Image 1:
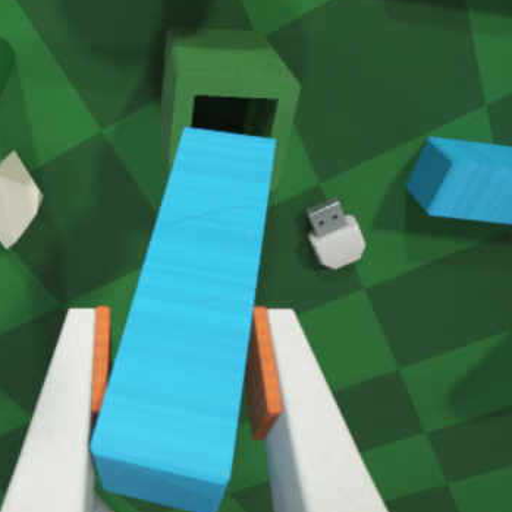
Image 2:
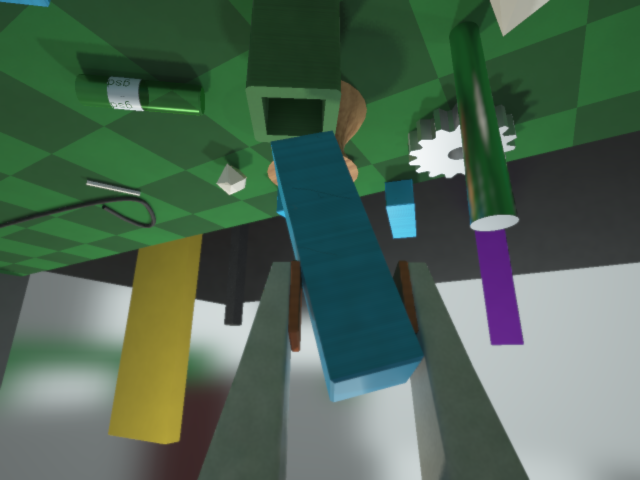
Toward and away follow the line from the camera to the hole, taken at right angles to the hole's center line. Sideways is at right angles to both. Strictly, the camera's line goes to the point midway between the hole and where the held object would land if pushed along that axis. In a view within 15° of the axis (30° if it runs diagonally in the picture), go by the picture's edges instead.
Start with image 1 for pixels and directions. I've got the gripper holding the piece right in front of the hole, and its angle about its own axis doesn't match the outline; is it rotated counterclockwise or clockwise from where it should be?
It's rotated 2° counterclockwise from where it should be.
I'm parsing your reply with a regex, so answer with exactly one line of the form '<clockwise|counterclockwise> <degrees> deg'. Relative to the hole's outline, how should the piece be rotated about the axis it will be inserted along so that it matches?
clockwise 2 deg
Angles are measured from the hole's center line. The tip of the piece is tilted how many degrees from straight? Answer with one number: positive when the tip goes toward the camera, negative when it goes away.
+10°
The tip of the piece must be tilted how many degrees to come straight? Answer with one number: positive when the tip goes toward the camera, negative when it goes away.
-10°
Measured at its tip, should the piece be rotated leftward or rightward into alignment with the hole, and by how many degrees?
Leftward, 19°
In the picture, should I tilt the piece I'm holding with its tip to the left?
Yes
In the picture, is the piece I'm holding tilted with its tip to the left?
No
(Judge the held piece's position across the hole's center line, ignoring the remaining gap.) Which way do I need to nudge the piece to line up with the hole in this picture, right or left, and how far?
Right, 3.4 mm
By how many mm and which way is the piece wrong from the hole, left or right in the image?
3.4 mm left
